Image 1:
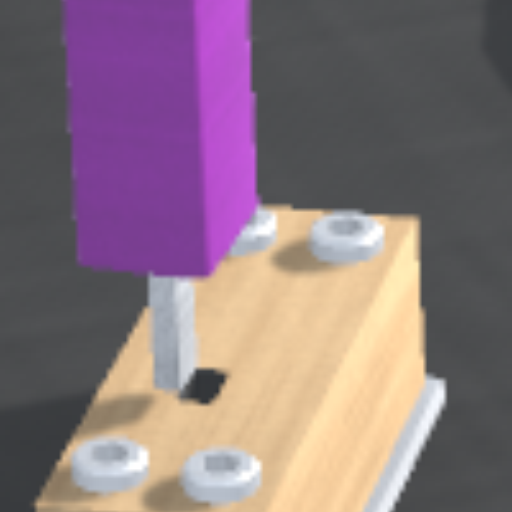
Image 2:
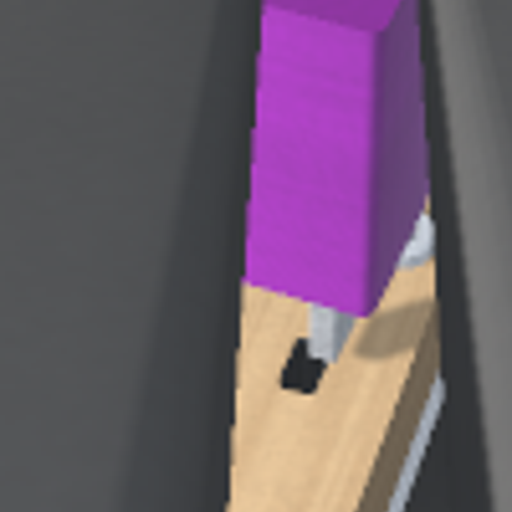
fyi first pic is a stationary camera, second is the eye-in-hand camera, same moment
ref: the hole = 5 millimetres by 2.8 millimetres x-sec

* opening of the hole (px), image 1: (202, 386)
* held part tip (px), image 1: (175, 377)
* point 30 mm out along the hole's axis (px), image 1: (179, 25)
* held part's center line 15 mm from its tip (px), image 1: (166, 198)
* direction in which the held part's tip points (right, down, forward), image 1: [0.07, 0.94, 0.33]
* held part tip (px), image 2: (332, 339)
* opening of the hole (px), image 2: (305, 365)
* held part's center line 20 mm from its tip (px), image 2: (335, 157)
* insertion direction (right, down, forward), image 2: [-0.01, 0.80, 0.61]
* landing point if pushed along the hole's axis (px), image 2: (332, 352)
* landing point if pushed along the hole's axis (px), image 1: (177, 396)

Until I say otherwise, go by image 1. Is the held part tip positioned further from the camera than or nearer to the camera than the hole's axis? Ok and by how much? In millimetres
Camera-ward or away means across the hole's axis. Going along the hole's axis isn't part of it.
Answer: 1.3 mm nearer

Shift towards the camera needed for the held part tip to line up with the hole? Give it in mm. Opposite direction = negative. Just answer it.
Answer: -1.3

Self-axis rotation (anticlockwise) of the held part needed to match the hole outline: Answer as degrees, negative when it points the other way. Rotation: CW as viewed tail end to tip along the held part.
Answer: 3

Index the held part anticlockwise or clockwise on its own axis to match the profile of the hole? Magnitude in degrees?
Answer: 3 degrees anticlockwise

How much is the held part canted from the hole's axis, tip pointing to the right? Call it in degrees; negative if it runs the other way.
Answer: -1

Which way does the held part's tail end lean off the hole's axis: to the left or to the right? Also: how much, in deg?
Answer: 1 degree right
